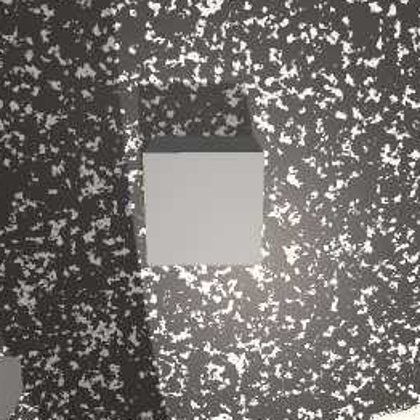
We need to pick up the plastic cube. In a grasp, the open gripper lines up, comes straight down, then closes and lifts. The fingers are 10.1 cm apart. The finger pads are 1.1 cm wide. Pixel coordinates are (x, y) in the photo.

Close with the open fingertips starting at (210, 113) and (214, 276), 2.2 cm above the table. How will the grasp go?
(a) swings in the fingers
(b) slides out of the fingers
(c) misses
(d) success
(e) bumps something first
d
